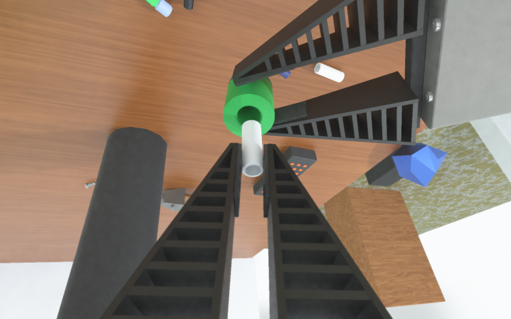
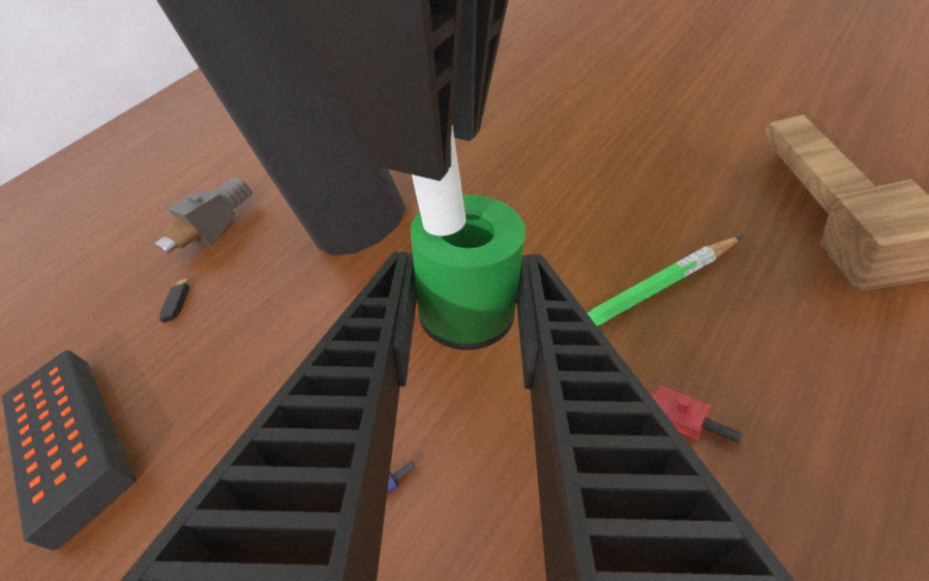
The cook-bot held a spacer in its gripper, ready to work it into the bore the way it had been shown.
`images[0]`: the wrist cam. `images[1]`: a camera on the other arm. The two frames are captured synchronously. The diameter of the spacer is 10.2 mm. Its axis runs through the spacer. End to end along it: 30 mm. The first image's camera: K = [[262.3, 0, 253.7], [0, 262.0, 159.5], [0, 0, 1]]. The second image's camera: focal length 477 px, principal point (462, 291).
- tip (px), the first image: (251, 127)
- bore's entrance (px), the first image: (248, 117)
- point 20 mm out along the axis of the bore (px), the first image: (247, 140)
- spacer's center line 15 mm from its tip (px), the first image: (252, 147)
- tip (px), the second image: (444, 221)
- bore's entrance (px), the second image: (467, 228)
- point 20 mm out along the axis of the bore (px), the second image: (469, 152)
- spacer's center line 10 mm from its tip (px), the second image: (437, 186)
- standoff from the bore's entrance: 1.3 mm
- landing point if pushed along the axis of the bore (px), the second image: (444, 226)
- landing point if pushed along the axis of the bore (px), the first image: (251, 126)
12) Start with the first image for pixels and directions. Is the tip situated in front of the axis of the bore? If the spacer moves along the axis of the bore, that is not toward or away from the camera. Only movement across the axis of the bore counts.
no
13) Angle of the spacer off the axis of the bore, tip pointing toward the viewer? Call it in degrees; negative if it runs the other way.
7
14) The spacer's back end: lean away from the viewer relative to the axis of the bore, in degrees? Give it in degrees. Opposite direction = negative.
7
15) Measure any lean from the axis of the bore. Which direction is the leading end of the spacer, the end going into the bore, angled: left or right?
left
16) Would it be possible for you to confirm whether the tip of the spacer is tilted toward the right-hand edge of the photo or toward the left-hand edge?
It is tilted toward the left-hand edge.
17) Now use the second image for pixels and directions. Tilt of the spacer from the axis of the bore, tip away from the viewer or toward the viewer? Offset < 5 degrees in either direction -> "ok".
ok
